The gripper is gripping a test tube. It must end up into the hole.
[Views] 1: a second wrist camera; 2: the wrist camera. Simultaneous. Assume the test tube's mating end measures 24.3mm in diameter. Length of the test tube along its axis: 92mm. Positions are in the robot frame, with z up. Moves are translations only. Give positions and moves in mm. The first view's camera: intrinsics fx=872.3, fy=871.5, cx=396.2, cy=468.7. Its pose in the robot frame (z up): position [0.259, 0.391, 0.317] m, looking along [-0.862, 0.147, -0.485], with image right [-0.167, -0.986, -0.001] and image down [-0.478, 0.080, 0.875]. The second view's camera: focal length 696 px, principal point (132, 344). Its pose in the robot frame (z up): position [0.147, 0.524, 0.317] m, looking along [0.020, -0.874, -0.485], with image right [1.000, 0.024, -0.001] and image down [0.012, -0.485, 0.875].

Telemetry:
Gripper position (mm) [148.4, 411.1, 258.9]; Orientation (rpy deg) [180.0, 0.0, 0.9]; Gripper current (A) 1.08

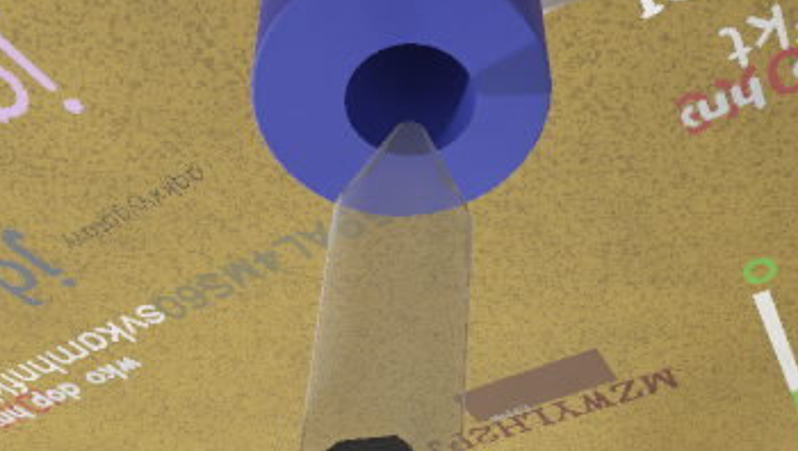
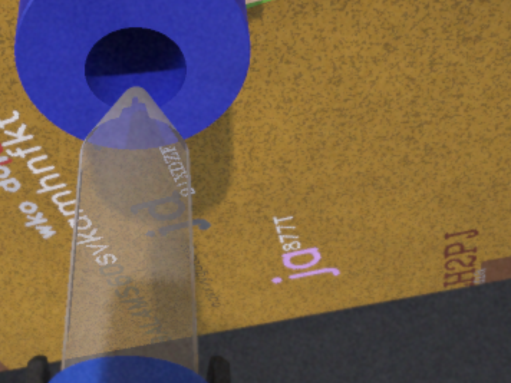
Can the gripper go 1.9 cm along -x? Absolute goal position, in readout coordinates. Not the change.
[129.4, 411.1, 258.9]
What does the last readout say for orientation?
[180.0, 0.0, 0.9]
